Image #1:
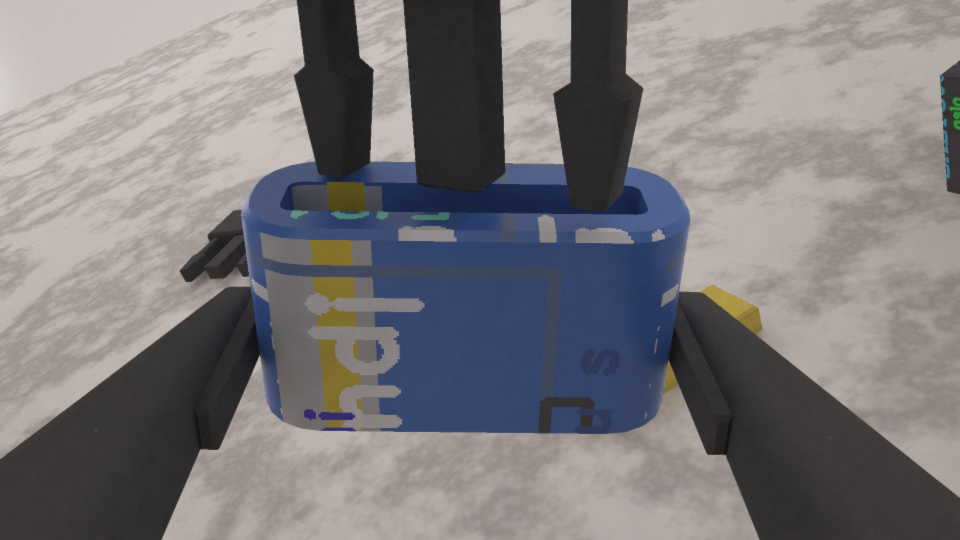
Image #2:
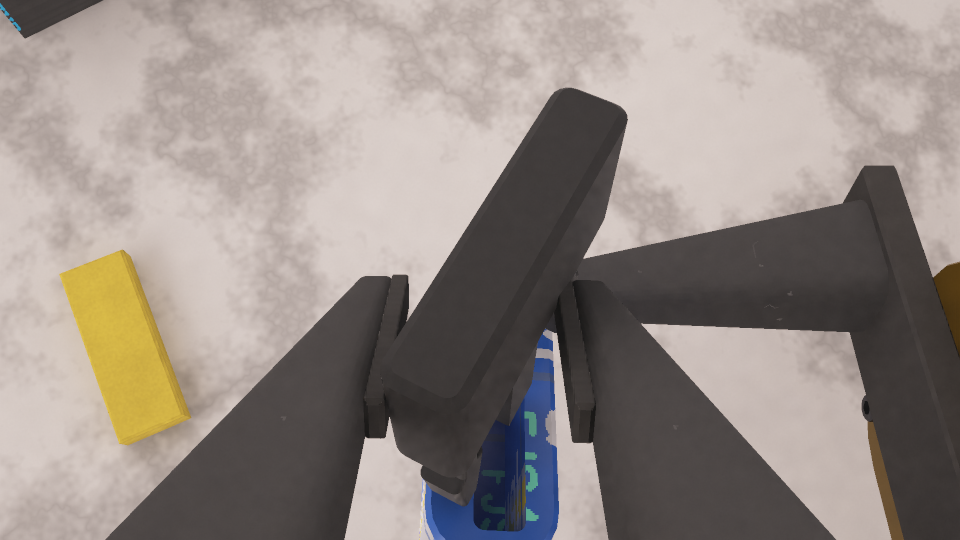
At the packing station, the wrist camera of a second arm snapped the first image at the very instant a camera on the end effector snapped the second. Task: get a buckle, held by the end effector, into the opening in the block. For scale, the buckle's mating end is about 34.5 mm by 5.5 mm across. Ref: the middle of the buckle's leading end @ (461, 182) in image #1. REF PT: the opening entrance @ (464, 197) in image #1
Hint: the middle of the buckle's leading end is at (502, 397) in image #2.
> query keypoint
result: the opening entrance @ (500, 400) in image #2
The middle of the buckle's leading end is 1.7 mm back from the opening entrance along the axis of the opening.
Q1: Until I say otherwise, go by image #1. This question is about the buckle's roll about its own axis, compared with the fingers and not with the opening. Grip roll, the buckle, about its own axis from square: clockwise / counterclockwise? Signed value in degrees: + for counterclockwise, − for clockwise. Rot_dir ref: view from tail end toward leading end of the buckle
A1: -27
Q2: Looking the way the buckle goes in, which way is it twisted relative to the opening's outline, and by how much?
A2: Clockwise, 27°
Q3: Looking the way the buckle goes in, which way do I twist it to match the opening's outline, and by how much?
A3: Counterclockwise, 27°
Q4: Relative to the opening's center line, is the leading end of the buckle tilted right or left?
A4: right
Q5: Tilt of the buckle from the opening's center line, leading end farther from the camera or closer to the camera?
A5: closer
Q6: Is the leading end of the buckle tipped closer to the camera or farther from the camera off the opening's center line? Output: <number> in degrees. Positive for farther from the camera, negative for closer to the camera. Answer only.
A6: -5
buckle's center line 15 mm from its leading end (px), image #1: (453, 25)
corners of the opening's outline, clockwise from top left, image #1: (289, 181), (638, 185), (650, 214), (277, 210)
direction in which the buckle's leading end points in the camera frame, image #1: [0.05, 0.91, 0.42]
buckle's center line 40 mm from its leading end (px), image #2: (514, 234)
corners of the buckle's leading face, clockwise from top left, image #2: (533, 299), (568, 315), (465, 508), (427, 488)
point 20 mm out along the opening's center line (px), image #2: (519, 326)
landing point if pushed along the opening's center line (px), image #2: (500, 402)
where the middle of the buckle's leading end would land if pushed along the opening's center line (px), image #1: (461, 197)
